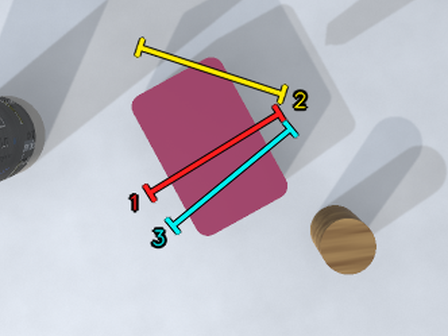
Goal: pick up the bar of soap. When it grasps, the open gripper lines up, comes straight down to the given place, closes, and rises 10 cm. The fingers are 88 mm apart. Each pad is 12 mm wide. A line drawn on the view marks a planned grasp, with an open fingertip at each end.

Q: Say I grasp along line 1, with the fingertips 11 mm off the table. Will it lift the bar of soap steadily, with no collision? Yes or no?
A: Yes
